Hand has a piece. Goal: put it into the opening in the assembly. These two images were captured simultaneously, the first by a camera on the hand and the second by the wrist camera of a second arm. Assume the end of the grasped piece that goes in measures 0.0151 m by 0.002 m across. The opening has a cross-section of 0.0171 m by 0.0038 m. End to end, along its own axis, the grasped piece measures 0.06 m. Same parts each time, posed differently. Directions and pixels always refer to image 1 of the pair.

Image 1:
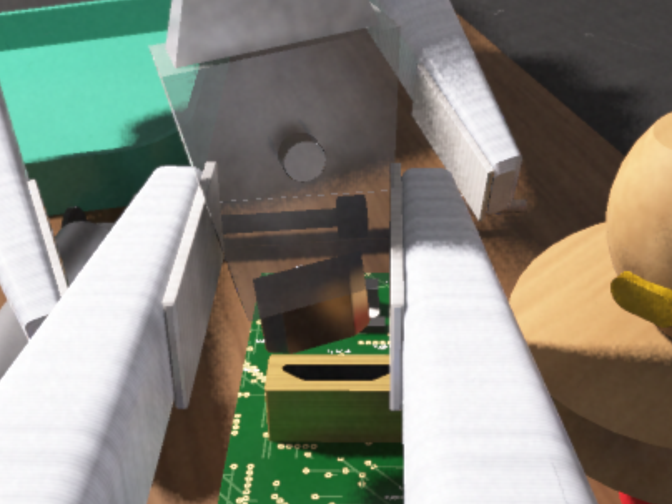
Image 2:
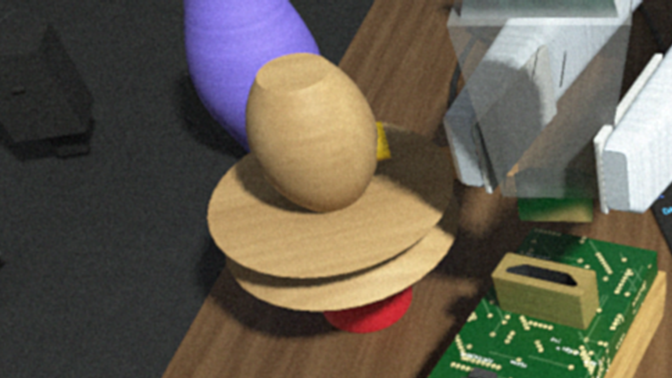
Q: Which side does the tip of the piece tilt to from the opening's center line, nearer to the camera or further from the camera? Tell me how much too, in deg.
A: nearer, 3°
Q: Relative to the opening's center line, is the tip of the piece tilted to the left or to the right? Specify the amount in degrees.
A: right, 6°
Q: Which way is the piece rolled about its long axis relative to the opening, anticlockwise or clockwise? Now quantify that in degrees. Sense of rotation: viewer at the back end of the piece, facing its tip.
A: anticlockwise, 19°
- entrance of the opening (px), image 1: (338, 372)
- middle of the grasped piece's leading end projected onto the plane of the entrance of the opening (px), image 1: (323, 400)

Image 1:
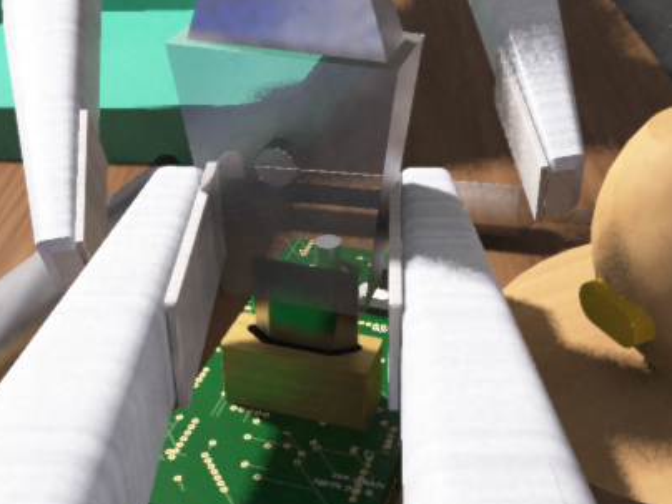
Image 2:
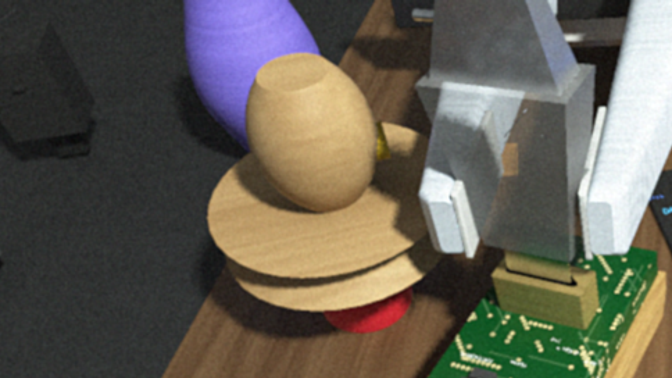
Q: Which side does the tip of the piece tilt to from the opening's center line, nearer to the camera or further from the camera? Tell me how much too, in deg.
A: 0°
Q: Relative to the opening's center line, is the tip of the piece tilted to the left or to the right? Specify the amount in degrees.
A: 0°
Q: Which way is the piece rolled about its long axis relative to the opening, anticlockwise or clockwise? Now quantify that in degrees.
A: 0°
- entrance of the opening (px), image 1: (301, 341)
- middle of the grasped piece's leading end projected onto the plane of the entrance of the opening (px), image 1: (304, 341)

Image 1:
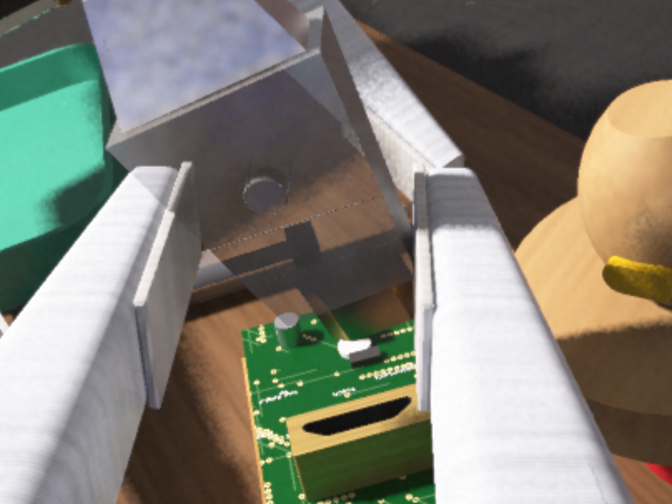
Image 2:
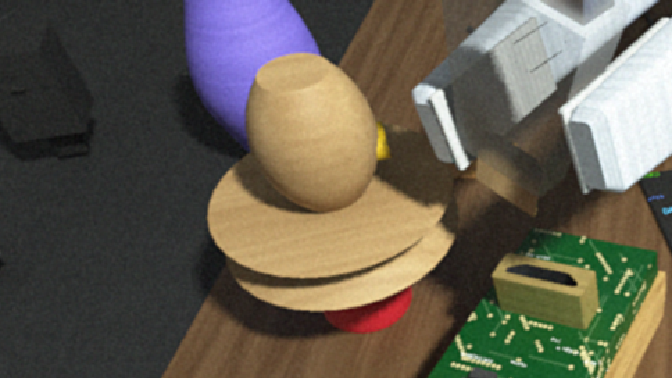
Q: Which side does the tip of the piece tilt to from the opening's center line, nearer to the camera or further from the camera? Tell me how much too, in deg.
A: 0°
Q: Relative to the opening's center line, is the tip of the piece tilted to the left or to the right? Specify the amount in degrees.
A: right, 17°
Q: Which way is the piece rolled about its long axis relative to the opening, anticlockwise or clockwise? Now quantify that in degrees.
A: clockwise, 12°
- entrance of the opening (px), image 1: (358, 418)
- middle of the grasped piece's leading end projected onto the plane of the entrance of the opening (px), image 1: (400, 417)

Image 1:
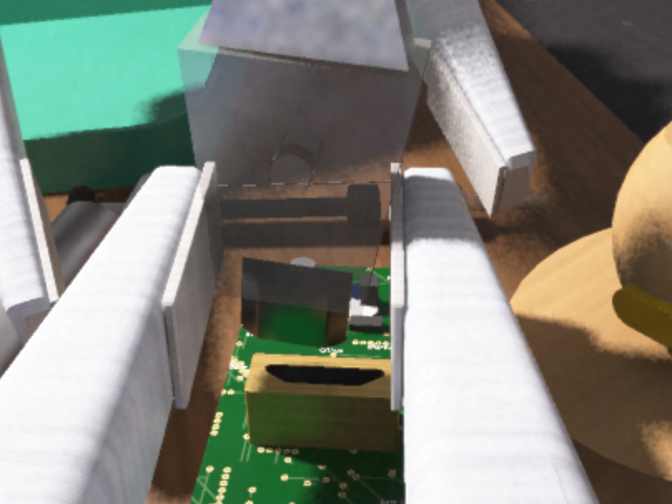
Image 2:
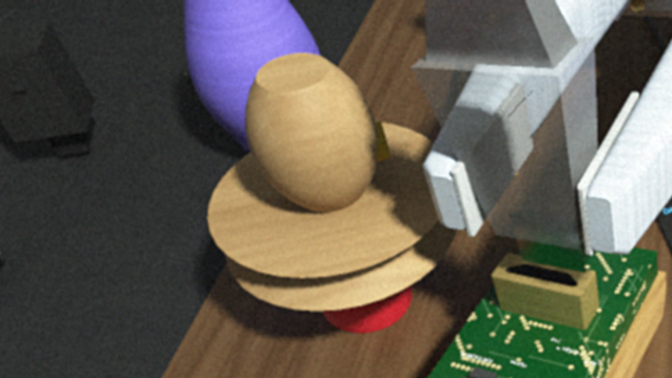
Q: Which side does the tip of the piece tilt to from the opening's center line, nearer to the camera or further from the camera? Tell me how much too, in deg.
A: 0°
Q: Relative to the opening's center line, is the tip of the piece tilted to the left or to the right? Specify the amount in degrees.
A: left, 5°
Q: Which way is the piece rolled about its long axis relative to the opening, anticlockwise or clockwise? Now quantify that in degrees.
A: clockwise, 4°
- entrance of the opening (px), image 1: (323, 375)
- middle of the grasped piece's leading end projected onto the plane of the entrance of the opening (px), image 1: (293, 367)
